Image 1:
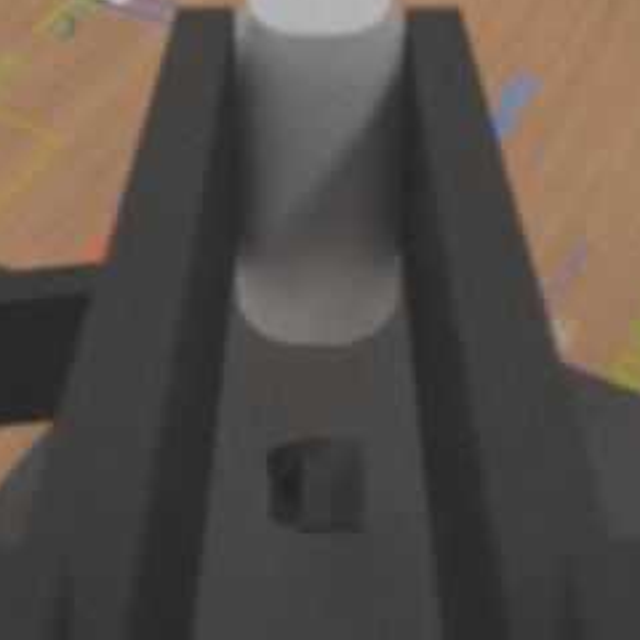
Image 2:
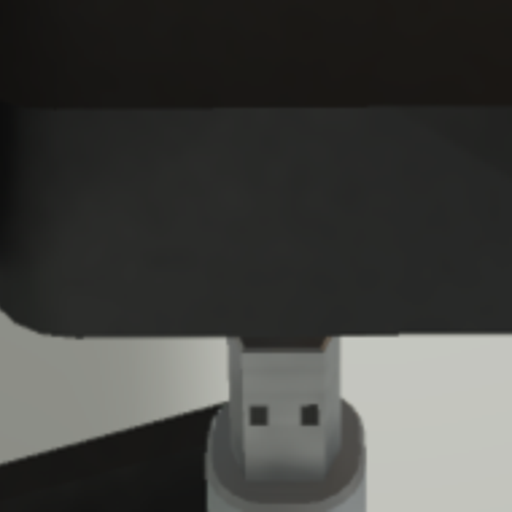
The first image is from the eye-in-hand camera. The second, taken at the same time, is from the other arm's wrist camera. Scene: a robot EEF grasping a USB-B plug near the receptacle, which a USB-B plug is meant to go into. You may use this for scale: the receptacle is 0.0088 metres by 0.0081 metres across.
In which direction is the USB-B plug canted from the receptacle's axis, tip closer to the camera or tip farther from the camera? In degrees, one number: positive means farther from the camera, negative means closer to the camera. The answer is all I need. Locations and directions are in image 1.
0
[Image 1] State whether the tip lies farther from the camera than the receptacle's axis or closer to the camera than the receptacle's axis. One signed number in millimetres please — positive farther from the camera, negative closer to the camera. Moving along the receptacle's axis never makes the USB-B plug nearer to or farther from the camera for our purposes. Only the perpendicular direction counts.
-0.2
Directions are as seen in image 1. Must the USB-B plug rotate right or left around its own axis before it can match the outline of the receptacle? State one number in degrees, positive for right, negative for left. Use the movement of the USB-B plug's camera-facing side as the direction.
0
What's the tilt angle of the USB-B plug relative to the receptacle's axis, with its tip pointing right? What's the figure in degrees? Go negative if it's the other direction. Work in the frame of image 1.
0
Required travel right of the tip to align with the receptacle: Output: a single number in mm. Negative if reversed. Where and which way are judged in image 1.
-0.2
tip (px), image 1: x=317, y=392
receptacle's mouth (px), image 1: x=315, y=483
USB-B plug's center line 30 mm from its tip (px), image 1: x=319, y=96
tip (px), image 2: x=283, y=310
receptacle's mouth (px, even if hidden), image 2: x=283, y=175
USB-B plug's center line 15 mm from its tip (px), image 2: x=287, y=473
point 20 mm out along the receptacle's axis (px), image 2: x=288, y=405
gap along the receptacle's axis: 11.6 mm
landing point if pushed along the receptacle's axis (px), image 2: x=280, y=173
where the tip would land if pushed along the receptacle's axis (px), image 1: x=317, y=485
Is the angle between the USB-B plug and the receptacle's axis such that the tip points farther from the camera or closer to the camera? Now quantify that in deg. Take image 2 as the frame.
0°
